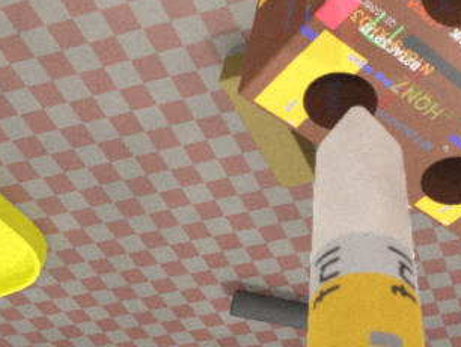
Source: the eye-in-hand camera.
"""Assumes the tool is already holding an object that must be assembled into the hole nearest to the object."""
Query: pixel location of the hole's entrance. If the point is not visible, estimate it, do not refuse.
[340, 102]

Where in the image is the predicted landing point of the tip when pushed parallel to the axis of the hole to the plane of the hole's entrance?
[357, 82]

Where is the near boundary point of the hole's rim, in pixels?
[340, 71]

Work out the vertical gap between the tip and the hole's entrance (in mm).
15.6 mm

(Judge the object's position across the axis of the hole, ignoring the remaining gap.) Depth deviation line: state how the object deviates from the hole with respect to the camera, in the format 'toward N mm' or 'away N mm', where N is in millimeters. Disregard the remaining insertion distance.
toward 7.8 mm

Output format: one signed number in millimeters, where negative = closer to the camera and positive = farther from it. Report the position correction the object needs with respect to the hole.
7.8

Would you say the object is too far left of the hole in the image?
No

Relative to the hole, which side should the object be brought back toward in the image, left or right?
Left

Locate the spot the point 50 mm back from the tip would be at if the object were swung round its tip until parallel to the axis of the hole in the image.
[357, 246]

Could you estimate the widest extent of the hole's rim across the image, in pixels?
75 px

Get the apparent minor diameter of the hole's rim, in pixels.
59 px

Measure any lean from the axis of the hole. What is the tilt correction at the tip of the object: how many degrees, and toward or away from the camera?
3° toward the camera

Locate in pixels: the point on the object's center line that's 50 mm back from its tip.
[362, 238]

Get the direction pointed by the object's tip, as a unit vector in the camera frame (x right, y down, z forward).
[-0.01, -0.60, 0.80]

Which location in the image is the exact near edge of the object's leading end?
[357, 106]

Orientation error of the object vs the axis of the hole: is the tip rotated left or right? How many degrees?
left, 1°

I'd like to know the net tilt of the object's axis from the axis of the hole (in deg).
4°
